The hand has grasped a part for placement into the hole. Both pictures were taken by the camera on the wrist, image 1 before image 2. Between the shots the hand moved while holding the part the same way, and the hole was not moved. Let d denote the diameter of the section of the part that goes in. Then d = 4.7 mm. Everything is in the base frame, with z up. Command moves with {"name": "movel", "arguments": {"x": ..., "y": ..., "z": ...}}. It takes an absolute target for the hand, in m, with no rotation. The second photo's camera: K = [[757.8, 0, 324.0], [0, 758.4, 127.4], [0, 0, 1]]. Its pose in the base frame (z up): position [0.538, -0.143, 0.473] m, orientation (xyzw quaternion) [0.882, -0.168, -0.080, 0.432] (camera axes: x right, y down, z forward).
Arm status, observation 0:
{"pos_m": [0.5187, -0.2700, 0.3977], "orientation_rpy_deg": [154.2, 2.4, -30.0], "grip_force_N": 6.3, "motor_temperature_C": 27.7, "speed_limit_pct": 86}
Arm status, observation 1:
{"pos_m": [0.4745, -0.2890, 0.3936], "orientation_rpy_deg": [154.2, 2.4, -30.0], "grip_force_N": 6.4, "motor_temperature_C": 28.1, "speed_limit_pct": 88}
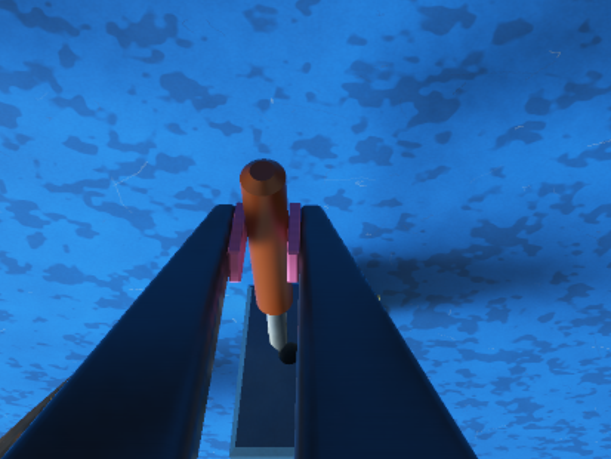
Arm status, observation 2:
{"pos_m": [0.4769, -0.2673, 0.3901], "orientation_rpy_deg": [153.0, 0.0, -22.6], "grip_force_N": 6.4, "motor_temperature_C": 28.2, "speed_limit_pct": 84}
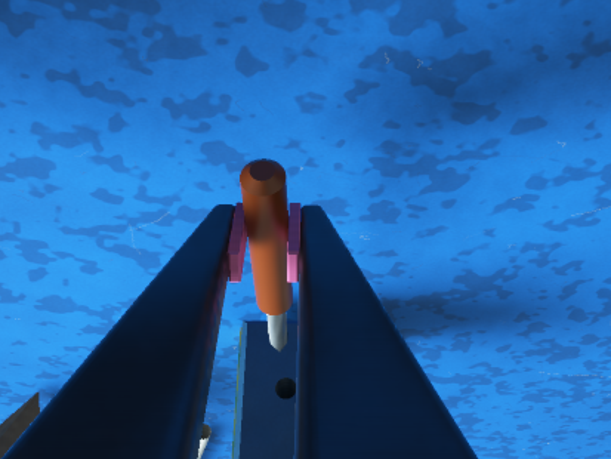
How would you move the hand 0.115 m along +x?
{"name": "movel", "arguments": {"x": 0.5919, "y": -0.2673, "z": 0.3901}}
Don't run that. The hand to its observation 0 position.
{"name": "movel", "arguments": {"x": 0.5187, "y": -0.2700, "z": 0.3977}}
